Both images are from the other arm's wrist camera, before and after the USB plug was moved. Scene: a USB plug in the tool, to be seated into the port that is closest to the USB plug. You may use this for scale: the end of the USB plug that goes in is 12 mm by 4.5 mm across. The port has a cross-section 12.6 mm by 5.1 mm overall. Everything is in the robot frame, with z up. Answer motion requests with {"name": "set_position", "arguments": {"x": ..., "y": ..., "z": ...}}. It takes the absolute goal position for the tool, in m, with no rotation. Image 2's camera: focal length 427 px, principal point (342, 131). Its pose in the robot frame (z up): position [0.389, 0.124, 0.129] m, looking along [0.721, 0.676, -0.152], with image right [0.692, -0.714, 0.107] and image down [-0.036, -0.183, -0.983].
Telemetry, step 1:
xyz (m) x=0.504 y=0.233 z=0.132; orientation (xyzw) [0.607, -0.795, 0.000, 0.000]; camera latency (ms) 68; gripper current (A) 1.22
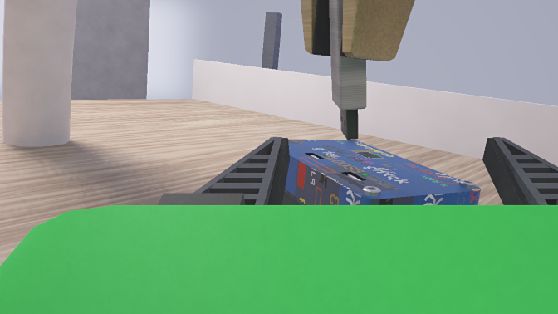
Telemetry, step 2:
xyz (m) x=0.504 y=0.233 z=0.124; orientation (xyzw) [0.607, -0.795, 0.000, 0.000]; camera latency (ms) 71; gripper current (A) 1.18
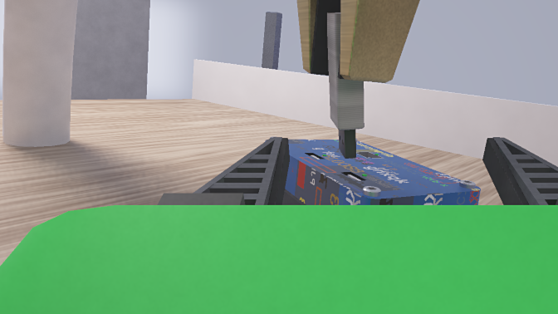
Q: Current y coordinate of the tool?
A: 0.233
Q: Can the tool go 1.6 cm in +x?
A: {"name": "set_position", "arguments": {"x": 0.520, "y": 0.233, "z": 0.124}}
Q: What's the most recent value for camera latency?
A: 71 ms
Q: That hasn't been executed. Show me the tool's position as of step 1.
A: x=0.504 y=0.233 z=0.132
